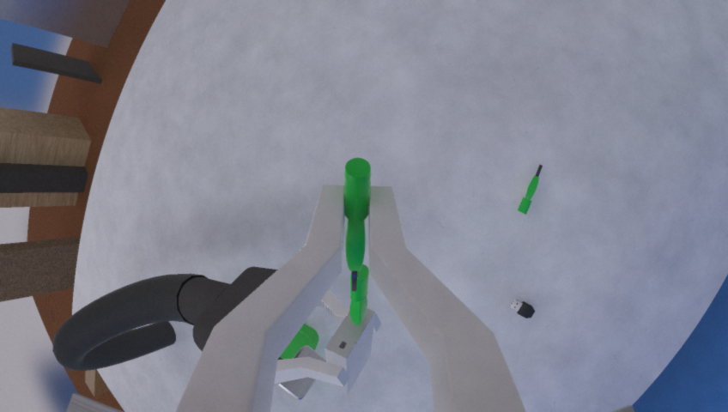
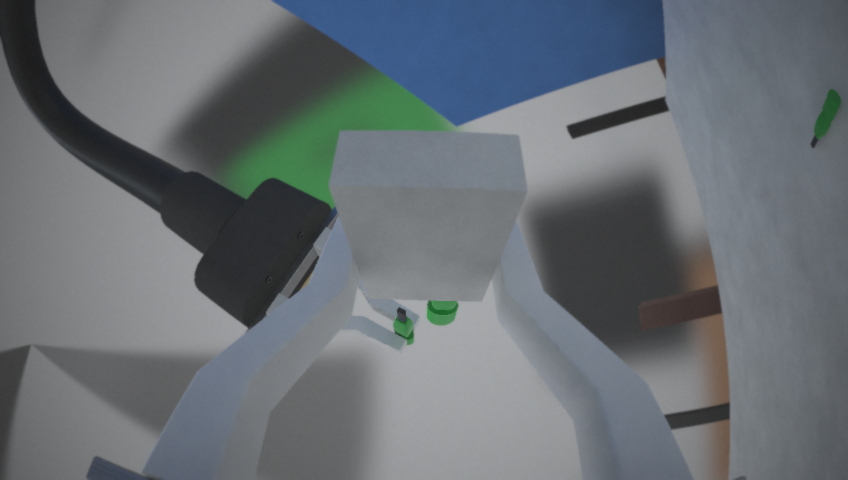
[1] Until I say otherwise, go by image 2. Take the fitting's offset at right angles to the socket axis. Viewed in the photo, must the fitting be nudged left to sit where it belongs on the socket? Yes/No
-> Yes
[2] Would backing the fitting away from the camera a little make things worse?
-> Yes
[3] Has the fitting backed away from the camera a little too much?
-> Yes
